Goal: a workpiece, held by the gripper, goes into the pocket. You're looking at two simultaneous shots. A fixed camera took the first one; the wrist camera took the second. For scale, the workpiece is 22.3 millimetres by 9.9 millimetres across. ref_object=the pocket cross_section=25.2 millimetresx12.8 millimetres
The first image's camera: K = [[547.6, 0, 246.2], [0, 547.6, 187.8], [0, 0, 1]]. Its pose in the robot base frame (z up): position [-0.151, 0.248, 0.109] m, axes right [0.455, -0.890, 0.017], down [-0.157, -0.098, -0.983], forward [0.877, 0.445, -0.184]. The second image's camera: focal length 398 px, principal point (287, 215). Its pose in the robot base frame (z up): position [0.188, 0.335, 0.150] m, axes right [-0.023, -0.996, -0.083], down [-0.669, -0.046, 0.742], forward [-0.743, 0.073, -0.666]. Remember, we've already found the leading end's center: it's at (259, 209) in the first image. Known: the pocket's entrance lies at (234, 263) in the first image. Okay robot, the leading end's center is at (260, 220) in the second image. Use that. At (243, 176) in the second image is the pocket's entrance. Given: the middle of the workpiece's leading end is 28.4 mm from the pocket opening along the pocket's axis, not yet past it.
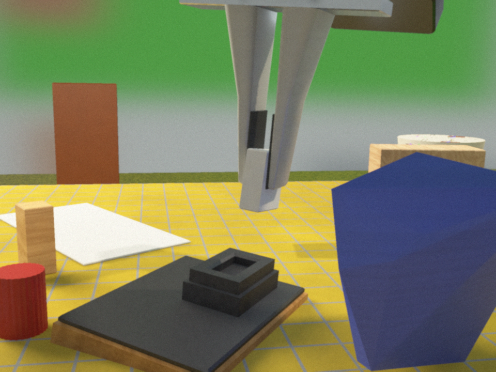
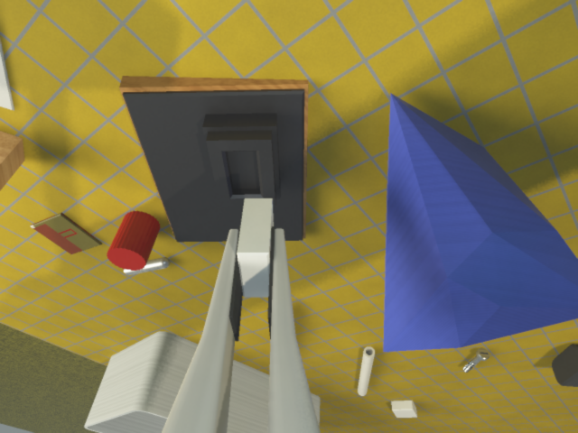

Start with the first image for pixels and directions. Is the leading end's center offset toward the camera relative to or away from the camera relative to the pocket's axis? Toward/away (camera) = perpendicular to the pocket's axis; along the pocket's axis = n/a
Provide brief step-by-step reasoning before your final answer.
The first image: leading end at (259, 209), pocket at (234, 263)
The second image: leading end at (260, 220), pocket at (243, 176)
Let g be the gap along the axis, d the offset away from the first image's camera, and s the offset to the right in the first image
s ≈ 9.3 mm
In the first image it looks 26.2 mm out along the axis: 0.94 g + 0.35 d - 0.01 s = 26.2
In the second image it looks 15.8 mm out along the axis: 0.68 g - 0.59 d - 0.43 s = 15.8
Solving: g = 28.3 mm, d = -0.9 mm
Final answer: Toward
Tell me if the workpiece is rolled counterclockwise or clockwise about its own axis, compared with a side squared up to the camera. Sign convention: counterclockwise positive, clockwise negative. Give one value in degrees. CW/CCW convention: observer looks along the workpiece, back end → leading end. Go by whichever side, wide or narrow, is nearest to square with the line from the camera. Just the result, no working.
-24
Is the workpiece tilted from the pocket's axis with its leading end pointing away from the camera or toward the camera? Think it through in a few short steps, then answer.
If it were straight, the workpiece would be seen about 75° from end-on
It's seen about 81° from end-on
Its back end leans 81 - 75 = 6° away from the camera, so its leading end points toward the camera
Final answer: Toward
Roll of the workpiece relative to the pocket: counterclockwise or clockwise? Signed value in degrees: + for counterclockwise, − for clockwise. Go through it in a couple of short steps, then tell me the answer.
Across its leading end, its midline runs from (250, 207) to (267, 210)
Matched to the pocket, that would run from (250, 207) to (267, 210)
So it's rolled about 0°
Final answer: 0
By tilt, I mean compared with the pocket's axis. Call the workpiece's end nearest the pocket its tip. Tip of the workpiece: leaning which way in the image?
Left
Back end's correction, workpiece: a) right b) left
b
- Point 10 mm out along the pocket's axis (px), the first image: (236, 243)
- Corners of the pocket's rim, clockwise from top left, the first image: (209, 267), (235, 253), (257, 259), (233, 274)
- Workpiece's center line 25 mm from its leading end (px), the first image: (266, 156)
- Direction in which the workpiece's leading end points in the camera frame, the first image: [-0.14, 0.98, 0.11]
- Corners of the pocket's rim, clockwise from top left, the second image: (224, 153), (256, 152), (260, 196), (232, 196)
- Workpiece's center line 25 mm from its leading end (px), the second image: (255, 270)
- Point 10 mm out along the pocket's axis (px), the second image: (241, 192)
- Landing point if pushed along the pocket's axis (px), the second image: (263, 170)
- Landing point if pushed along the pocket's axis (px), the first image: (253, 266)
